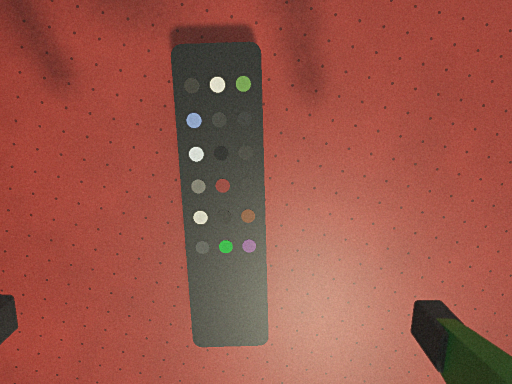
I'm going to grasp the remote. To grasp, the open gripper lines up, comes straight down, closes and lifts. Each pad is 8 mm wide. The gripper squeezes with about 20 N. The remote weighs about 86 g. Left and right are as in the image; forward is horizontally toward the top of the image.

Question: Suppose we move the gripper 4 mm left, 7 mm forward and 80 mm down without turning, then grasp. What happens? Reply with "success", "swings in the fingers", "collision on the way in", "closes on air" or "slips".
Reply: closes on air

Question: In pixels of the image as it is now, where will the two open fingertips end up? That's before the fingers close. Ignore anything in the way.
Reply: (109, 208) and (336, 212)
